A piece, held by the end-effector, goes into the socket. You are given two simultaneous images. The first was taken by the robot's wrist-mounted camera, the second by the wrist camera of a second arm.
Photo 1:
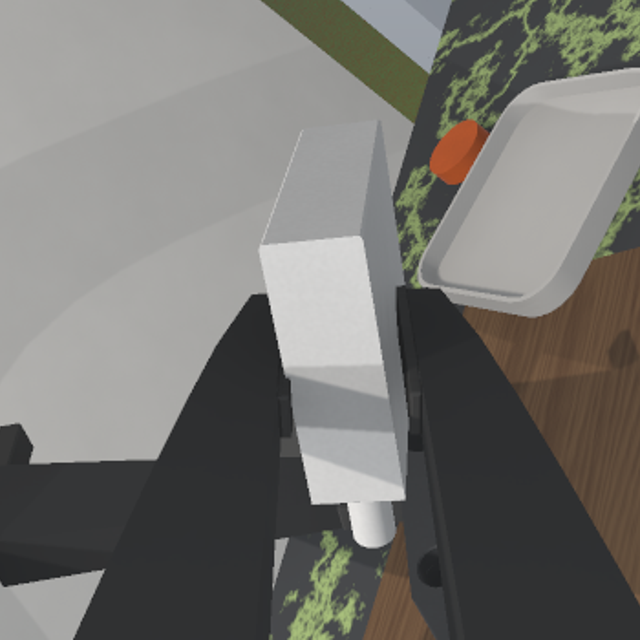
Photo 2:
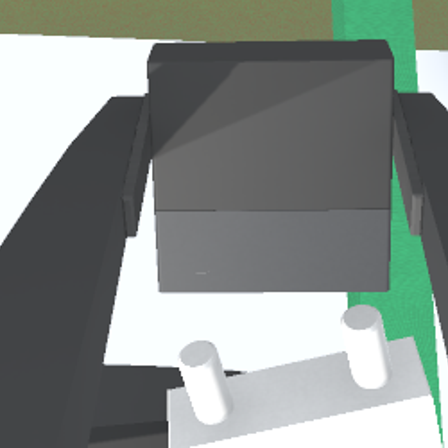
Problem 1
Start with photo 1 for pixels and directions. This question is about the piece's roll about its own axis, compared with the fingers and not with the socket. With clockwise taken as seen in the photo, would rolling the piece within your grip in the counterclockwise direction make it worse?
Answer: No
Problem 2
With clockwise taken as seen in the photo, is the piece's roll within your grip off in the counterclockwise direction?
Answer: No
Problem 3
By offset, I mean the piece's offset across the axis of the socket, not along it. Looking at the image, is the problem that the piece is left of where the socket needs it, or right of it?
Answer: It's left of it.
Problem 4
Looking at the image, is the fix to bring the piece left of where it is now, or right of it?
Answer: The fix is to bring it right.
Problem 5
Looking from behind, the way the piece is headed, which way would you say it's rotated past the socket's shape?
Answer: Clockwise.
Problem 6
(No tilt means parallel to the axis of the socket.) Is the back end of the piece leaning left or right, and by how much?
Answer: Right, 15°
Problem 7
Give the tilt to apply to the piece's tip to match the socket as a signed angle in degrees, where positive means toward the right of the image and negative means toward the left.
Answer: +15°
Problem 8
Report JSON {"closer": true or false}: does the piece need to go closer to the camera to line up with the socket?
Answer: {"closer": true}
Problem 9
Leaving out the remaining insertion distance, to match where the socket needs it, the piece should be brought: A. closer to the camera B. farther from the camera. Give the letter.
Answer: A
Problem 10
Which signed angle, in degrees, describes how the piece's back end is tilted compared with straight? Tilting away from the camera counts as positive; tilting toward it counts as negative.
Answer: +7°
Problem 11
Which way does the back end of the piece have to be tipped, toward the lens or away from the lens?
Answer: Toward the lens
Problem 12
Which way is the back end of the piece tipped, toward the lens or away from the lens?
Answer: Away from the lens
